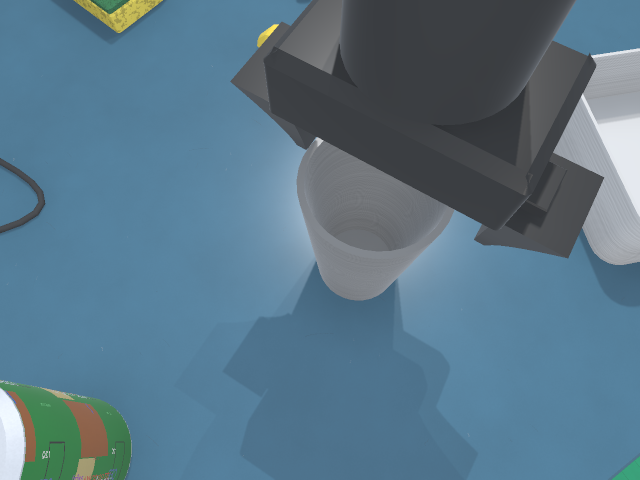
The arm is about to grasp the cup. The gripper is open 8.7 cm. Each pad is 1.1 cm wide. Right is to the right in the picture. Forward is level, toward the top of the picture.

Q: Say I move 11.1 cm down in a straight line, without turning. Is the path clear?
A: No.
